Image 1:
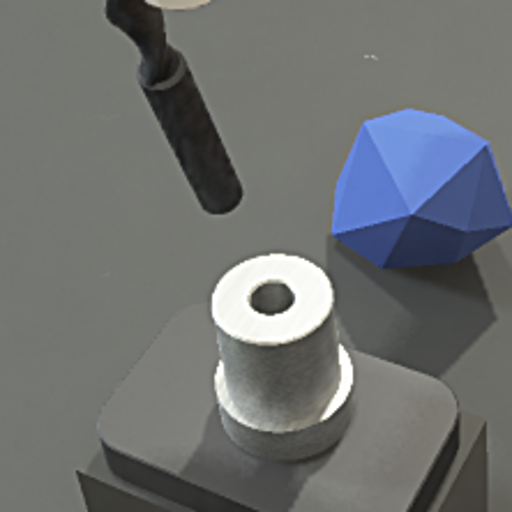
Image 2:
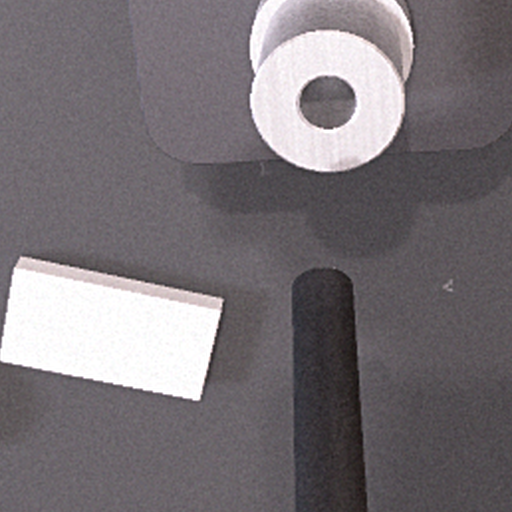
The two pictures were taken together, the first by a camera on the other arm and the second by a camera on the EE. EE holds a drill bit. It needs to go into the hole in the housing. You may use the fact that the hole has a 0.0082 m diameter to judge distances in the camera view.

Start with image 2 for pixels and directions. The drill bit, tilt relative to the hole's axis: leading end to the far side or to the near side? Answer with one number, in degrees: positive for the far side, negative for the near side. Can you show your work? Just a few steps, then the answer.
If it were straight, the drill bit would be seen about 32° from end-on
It's seen about 49° from end-on
Its rear end leans 49 - 32 = 17° to the far side, so its leading end points to the near side
So: -17
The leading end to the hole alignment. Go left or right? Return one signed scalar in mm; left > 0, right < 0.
0.7
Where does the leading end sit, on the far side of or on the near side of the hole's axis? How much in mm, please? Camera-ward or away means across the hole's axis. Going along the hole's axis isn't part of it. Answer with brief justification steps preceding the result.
Image 2: leading end at (322, 283), hole at (328, 104)
Image 1: leading end at (221, 197), hole at (272, 296)
Let g be the gap along the axis, d the offset away from image 2's camera, and s the offset to the right in image 2
s ≈ 0.7 mm
In image 2 it looks 21.4 mm out along the axis: 0.4 g + 0.92 d - 0.01 s = 21.4
In image 1 it looks 16.9 mm out along the axis: 0.69 g - 0.54 d - 0.48 s = 16.9
Solving: g = 32.2 mm, d = 9.3 mm
So: Far side, 9.3 mm
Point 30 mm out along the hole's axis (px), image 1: (254, 172)
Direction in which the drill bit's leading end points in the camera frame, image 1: [0.22, 0.55, 0.81]
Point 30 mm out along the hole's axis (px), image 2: (321, 204)
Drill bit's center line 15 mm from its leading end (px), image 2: (326, 388)
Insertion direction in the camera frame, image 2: [-0.02, -0.38, 0.93]
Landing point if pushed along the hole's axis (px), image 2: (329, 164)
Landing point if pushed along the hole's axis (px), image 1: (244, 332)
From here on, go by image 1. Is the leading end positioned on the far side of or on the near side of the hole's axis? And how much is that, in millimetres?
Near side, 7.4 mm
